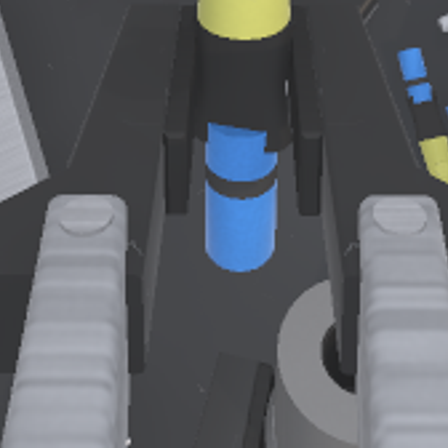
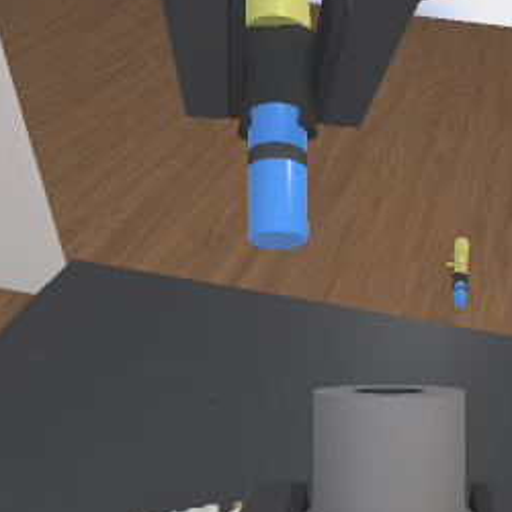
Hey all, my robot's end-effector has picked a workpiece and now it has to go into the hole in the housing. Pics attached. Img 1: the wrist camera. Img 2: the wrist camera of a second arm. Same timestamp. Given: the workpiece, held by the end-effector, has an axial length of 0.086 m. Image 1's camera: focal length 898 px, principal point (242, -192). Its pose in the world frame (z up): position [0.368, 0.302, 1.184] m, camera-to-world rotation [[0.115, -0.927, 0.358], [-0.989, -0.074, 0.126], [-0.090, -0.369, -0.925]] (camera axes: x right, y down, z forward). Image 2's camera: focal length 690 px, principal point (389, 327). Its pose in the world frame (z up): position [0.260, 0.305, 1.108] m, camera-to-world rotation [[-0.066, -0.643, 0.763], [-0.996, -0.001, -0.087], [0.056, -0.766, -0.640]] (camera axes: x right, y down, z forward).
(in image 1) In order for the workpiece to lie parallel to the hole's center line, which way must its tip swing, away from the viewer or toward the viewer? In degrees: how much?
away, 10°

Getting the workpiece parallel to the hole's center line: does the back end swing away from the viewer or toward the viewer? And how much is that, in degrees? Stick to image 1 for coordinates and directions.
toward, 10°

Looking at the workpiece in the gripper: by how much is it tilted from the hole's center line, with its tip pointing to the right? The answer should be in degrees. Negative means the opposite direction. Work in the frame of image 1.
1
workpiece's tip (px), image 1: (239, 244)
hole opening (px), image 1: (361, 354)
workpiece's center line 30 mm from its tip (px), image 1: (242, 58)
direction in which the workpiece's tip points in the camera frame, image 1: [-0.01, 0.95, 0.31]
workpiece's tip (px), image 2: (277, 240)
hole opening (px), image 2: (389, 390)
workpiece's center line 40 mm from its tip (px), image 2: (277, 18)
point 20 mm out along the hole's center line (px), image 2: (389, 271)
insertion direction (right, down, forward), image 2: [0.00, 1.00, -0.01]
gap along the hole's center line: 25 mm
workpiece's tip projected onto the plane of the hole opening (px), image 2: (277, 392)
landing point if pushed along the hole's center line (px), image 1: (239, 351)
